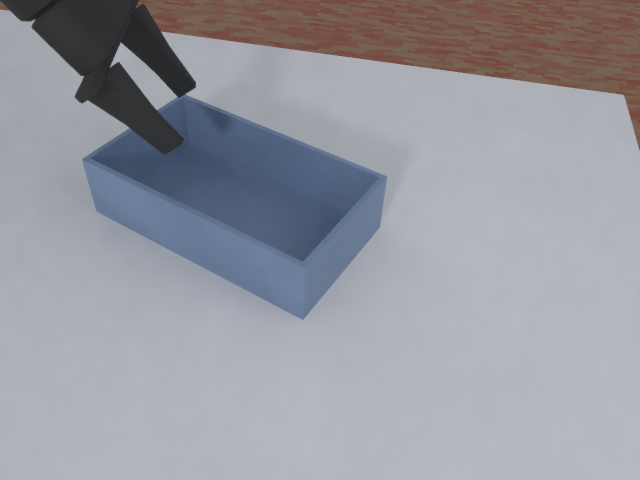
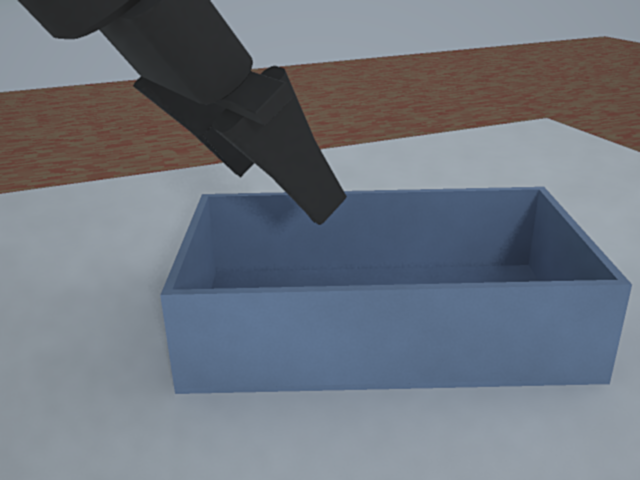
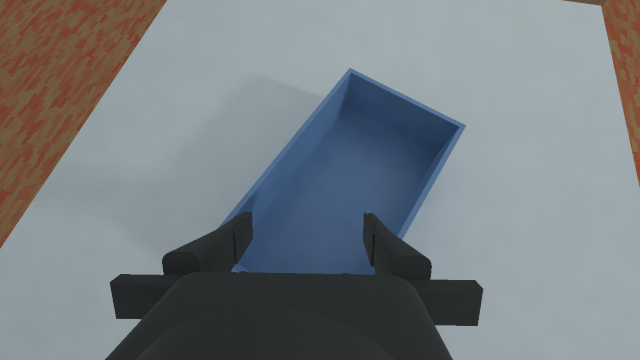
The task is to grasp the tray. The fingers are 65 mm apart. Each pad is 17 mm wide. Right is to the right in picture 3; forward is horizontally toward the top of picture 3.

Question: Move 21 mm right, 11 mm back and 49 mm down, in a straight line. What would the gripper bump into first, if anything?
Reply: The tray

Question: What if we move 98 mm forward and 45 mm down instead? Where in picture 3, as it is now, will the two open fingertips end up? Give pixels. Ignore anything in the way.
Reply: (275, 126) and (349, 126)

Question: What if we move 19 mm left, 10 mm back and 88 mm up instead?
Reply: (103, 187) and (337, 190)

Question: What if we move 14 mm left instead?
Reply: (228, 224) and (338, 226)
